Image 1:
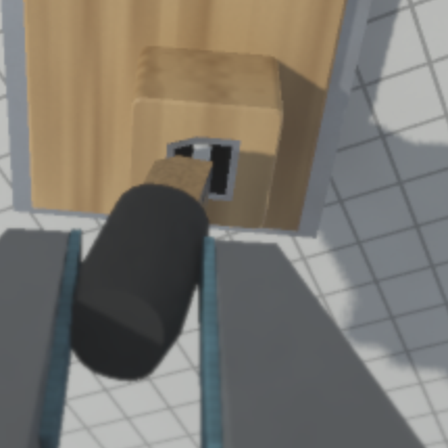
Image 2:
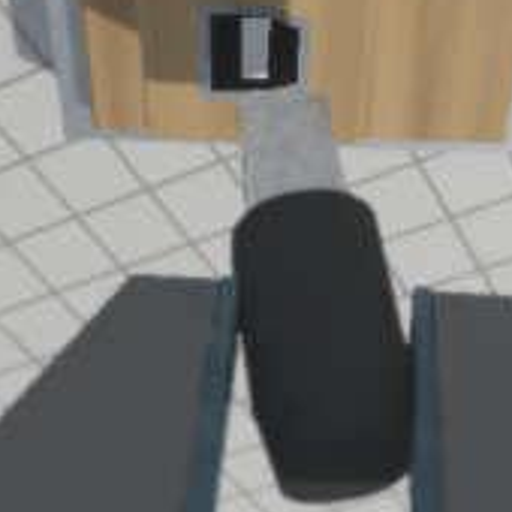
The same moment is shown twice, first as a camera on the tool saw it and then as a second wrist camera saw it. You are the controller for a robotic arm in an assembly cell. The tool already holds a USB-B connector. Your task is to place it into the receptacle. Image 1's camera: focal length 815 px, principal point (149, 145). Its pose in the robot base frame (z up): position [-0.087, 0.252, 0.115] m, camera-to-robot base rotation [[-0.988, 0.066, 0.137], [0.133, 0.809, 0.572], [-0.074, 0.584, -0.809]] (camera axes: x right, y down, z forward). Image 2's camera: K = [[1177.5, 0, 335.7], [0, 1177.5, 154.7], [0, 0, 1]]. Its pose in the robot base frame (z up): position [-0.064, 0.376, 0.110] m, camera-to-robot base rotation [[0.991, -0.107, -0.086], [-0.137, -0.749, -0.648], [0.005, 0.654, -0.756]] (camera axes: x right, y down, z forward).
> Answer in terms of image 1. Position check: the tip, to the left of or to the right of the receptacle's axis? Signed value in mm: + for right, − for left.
-2.4
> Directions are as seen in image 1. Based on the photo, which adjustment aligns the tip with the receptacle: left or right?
Right
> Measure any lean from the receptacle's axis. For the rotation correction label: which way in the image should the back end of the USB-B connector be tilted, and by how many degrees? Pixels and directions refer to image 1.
Right, 9°
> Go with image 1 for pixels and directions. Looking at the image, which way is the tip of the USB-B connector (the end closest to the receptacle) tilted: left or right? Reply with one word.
right
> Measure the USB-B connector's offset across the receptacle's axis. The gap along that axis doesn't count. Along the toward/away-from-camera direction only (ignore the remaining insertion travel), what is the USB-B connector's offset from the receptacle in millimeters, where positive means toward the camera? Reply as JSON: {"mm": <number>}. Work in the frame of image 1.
{"mm": 2.1}
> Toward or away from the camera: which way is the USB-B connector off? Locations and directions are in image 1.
Toward the camera
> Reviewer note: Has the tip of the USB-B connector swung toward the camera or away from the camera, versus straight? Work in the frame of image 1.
The tip has swung 11° away from the camera.
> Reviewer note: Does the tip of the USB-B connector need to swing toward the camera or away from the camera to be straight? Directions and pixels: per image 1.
The tip needs to swing 11° toward the camera.
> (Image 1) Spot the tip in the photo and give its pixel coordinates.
(181, 184)
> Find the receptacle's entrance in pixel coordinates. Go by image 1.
(200, 168)
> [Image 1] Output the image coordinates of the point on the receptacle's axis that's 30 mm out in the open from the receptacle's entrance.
(194, 342)
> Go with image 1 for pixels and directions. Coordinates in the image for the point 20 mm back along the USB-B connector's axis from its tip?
(144, 270)
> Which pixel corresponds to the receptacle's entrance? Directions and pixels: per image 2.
(254, 54)
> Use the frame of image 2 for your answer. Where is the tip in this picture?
(280, 119)
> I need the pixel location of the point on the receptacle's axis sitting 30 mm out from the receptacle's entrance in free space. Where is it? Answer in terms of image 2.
(232, 319)
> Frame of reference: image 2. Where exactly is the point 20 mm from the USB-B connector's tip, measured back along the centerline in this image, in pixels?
(318, 326)
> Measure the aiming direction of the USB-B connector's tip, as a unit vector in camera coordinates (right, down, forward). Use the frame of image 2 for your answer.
[-0.17, -0.77, 0.61]
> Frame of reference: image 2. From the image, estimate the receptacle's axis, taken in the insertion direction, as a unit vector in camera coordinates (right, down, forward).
[-0.01, -0.65, 0.76]
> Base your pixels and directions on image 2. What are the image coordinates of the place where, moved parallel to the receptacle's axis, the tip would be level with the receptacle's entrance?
(282, 73)
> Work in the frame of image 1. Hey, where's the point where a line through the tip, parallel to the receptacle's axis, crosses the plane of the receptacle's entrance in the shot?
(183, 154)
